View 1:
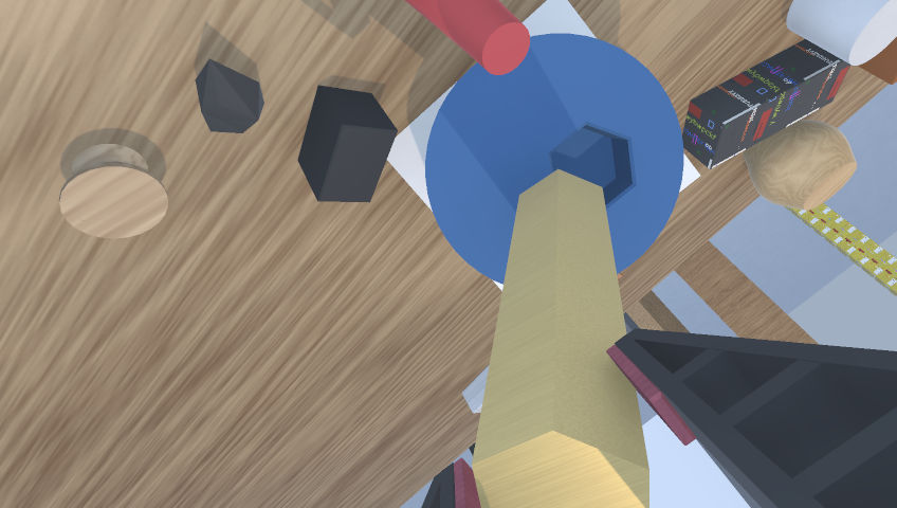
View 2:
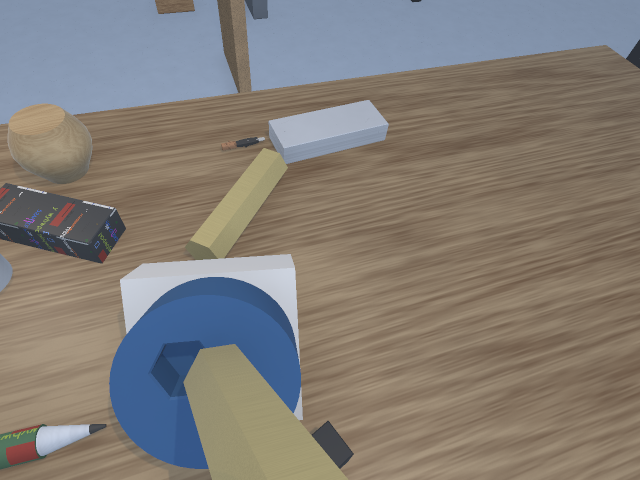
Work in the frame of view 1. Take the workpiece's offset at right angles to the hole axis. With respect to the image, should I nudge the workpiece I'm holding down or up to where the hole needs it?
up
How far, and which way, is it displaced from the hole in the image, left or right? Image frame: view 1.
12 mm left
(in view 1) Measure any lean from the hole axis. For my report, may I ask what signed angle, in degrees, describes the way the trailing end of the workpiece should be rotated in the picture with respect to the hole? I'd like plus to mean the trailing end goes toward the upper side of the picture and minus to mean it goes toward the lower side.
+16°
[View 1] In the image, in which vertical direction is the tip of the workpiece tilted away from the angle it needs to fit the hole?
Up
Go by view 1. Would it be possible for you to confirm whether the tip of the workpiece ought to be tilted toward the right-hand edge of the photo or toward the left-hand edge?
It ought to be tilted toward the left-hand edge.
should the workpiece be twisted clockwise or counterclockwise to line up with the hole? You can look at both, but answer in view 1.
counterclockwise
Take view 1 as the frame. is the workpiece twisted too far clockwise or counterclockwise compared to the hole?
clockwise
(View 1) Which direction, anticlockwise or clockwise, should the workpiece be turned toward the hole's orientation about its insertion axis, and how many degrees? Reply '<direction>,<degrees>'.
anticlockwise,2
